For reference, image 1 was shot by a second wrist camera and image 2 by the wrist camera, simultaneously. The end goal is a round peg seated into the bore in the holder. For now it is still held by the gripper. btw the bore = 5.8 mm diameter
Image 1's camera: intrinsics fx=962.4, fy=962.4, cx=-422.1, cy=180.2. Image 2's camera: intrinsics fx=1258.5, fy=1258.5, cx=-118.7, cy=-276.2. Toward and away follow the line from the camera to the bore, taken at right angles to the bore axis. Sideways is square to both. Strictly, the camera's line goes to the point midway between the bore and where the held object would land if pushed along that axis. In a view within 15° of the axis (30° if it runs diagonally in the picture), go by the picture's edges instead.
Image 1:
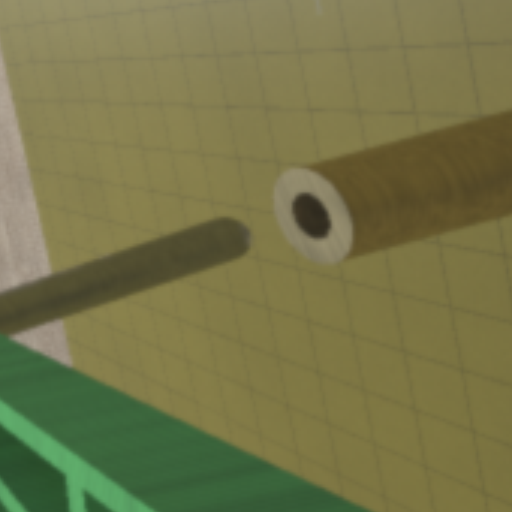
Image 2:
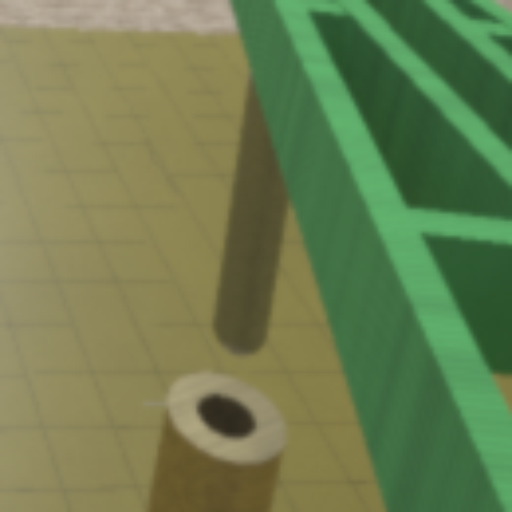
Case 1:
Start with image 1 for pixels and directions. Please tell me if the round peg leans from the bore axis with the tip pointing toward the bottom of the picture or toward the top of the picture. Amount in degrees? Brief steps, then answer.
Tip at (245, 232)
20 mm back along its center line: (86, 286)
If it were straight, that would be at (82, 276)
The difference has a component of 10.3 px toward the bottom of the picture
At about 8.72 px/mm, that's 10.3 / 8.72 = 1.2 mm
Its back end leans asin(1.2 / 20) = 3° that way, so its tip points toward the top of the picture
Answer: Up, 3°

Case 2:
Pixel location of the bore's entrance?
(311, 216)

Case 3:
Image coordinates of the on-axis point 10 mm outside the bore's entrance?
(228, 238)

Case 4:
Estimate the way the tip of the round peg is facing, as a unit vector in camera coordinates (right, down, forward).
[0.95, -0.32, 0.01]

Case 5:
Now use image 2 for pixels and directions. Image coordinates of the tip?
(237, 348)

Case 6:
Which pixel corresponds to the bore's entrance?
(226, 416)

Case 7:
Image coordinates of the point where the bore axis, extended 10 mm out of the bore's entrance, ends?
(243, 331)

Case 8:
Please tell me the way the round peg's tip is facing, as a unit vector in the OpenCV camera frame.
[-0.05, 0.96, 0.27]

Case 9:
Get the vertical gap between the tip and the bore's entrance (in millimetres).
7.5 mm

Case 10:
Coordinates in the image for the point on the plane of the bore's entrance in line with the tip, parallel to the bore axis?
(224, 411)

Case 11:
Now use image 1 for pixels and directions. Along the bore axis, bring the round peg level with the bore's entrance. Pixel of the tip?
(307, 215)

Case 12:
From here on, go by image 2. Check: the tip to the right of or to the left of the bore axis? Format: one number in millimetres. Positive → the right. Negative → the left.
-0.3
